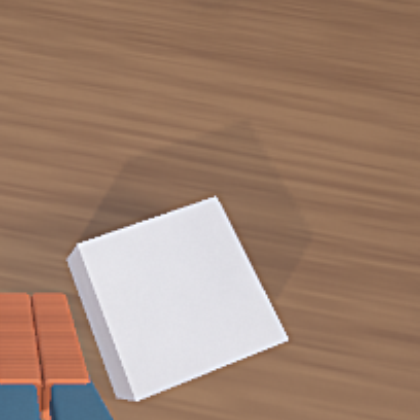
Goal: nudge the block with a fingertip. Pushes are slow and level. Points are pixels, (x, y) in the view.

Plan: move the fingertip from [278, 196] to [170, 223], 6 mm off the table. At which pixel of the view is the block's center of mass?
[167, 296]

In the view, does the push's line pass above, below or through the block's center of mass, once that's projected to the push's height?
Above it

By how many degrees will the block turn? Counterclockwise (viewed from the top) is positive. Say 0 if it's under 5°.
18
